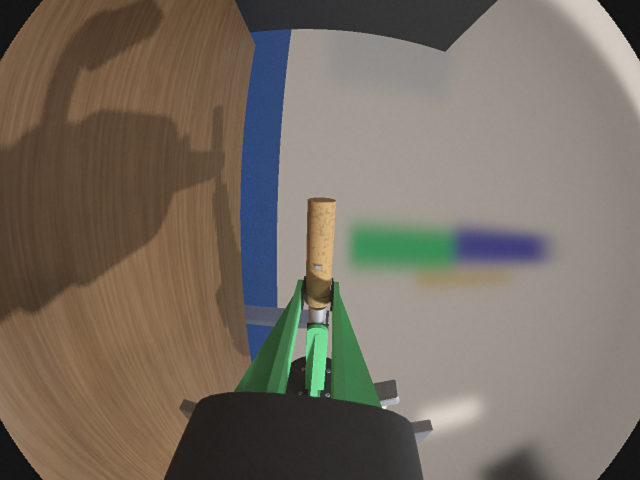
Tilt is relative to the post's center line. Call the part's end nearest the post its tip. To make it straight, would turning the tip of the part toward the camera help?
No
